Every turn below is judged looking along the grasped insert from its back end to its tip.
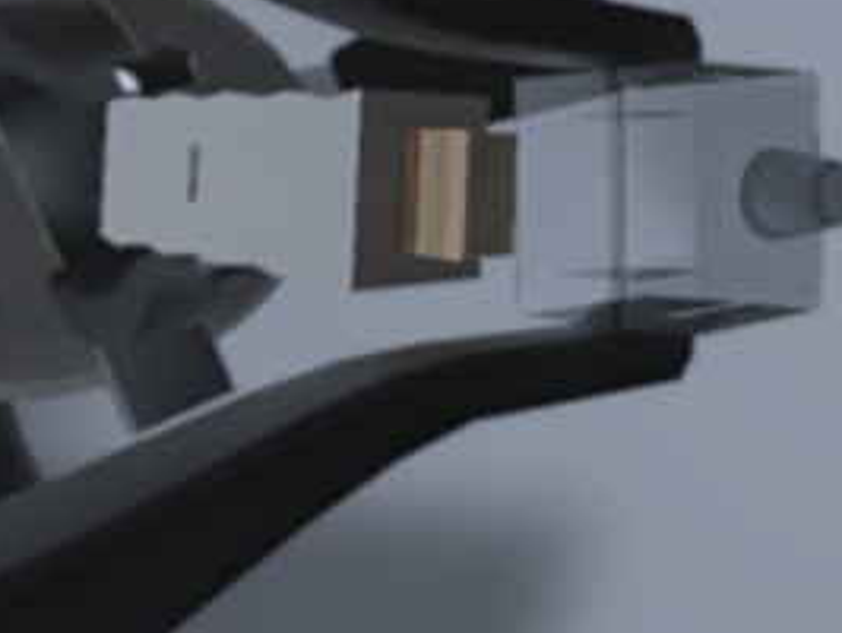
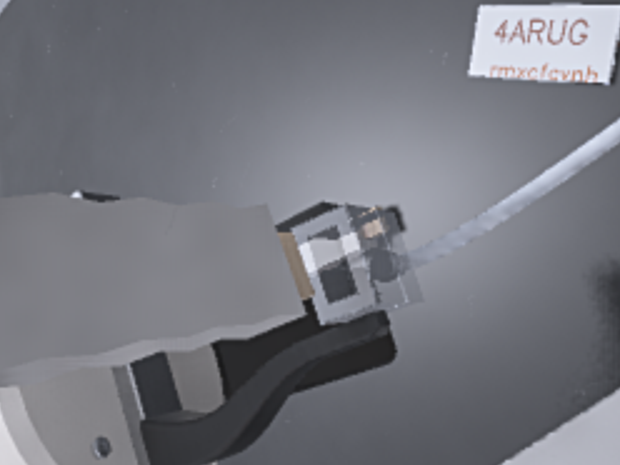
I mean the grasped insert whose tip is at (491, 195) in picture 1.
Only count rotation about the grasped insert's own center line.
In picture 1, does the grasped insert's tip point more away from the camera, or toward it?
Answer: Toward

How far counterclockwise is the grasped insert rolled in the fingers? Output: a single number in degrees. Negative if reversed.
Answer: 19
